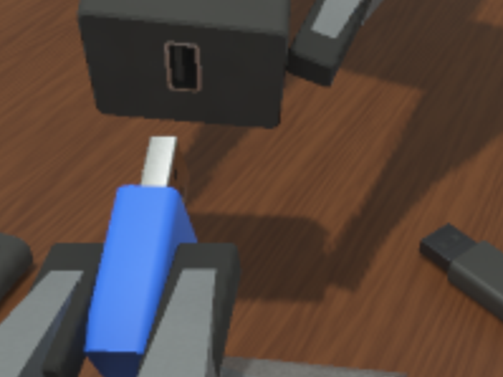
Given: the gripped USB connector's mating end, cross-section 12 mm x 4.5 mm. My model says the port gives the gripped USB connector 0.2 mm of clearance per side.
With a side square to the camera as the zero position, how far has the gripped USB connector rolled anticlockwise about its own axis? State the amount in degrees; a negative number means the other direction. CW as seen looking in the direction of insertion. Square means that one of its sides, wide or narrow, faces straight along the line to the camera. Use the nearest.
18.2
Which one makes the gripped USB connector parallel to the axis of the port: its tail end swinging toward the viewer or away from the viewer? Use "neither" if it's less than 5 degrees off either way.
neither
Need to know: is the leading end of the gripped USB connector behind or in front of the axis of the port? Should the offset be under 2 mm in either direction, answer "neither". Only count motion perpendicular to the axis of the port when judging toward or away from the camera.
neither
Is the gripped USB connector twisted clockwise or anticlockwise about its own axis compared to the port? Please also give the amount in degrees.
9.3 degrees anticlockwise
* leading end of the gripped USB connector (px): (171, 156)
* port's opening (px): (183, 67)
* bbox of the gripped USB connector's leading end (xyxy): [150, 135, 190, 176]
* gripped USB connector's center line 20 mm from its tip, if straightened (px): (158, 257)
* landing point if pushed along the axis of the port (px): (182, 65)
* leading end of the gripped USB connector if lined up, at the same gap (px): (172, 159)
